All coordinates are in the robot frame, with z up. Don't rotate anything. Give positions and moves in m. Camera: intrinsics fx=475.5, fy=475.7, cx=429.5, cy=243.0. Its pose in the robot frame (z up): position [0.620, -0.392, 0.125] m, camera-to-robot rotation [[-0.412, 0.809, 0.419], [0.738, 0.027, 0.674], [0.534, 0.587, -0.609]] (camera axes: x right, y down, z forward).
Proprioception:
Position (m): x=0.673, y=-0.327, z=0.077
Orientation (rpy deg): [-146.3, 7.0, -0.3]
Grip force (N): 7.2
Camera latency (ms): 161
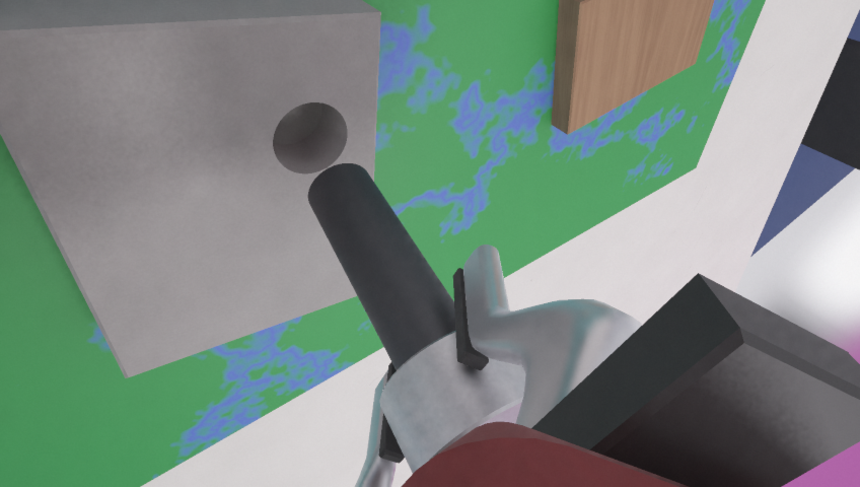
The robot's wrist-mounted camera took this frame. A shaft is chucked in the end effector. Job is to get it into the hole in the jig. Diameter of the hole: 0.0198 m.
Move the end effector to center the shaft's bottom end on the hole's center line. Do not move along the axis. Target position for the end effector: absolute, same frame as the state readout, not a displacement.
x=0.667, y=-0.330, z=0.077
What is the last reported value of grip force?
7.2 N
